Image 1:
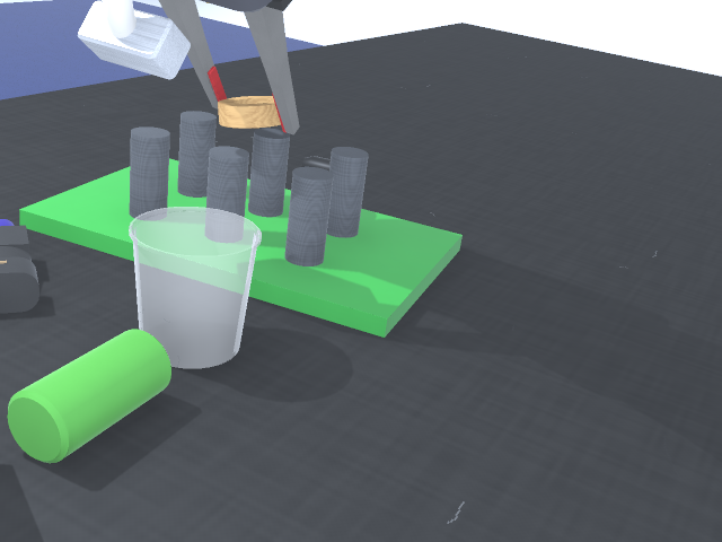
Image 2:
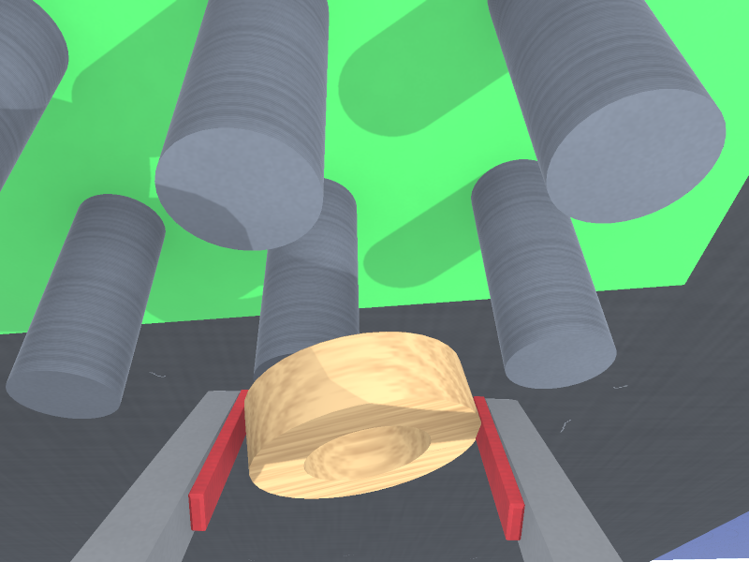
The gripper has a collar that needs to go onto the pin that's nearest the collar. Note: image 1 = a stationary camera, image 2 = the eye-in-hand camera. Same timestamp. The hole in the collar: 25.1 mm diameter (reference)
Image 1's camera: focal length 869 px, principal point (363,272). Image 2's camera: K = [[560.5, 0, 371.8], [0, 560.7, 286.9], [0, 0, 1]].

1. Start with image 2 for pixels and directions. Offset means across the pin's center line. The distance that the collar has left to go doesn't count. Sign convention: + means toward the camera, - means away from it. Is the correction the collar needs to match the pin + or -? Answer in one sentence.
The correction is -.
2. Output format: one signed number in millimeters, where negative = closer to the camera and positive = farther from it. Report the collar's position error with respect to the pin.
-5.9
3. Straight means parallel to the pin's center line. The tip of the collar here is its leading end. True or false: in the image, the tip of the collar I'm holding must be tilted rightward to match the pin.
True
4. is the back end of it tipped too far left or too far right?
right
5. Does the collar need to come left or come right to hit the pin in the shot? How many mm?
Left, 10.3 mm
